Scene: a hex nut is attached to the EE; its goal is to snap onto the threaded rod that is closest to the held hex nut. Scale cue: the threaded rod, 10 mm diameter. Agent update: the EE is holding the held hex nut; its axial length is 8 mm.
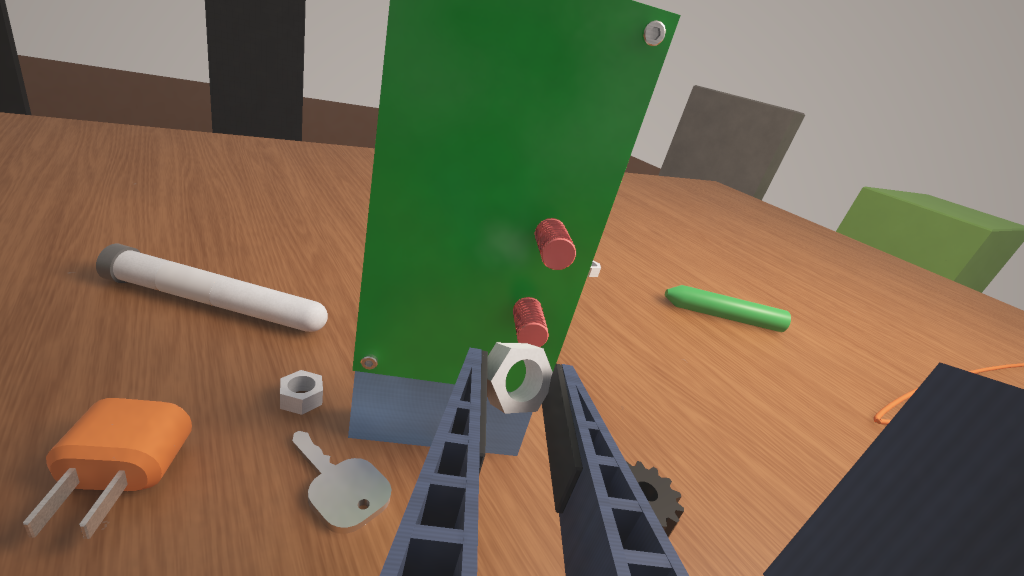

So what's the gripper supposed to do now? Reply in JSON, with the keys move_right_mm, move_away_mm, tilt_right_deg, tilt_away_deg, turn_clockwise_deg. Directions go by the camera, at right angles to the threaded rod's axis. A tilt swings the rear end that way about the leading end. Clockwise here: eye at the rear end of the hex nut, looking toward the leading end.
{"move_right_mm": 8.4, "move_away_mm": 3.6, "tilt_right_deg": -27, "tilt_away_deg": 21, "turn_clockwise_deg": 0}
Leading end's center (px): x=508, y=372
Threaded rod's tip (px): x=532, y=336
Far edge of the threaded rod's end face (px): x=534, y=349
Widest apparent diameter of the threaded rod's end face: 31 px
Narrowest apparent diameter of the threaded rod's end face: 26 px
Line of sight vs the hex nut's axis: 31°
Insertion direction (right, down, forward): [-0.08, -0.48, 0.87]
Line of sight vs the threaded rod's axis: 36°
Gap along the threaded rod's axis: 19.4 mm
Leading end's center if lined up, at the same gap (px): x=541, y=378
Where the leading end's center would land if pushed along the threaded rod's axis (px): x=503, y=331
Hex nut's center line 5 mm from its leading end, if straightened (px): x=509, y=385
